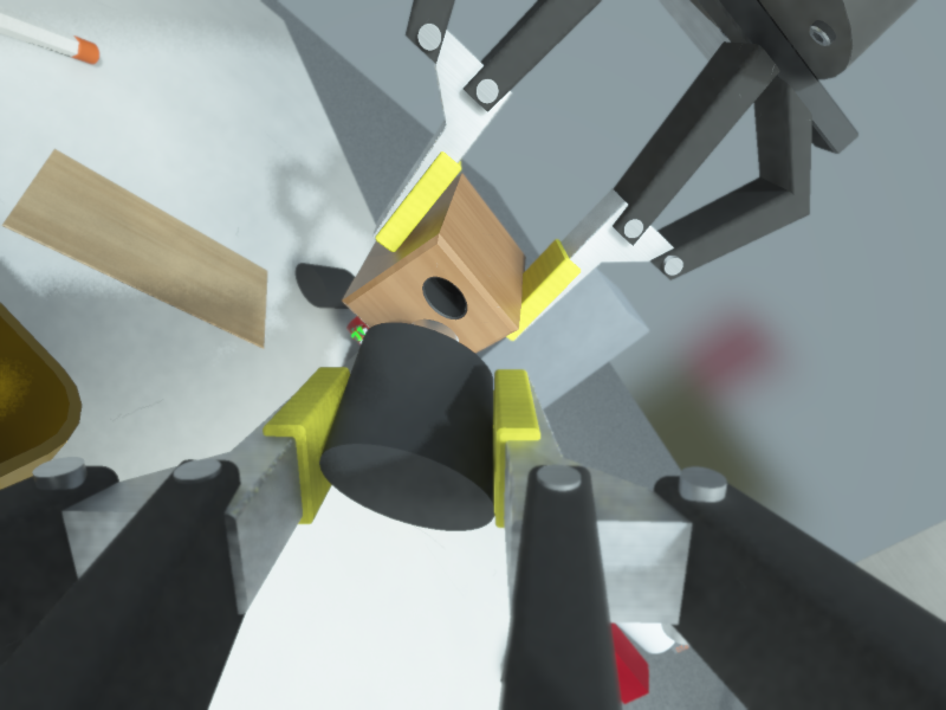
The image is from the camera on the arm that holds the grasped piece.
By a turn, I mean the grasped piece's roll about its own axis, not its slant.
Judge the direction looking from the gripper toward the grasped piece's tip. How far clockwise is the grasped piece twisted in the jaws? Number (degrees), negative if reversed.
28
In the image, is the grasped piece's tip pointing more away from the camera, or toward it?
Away
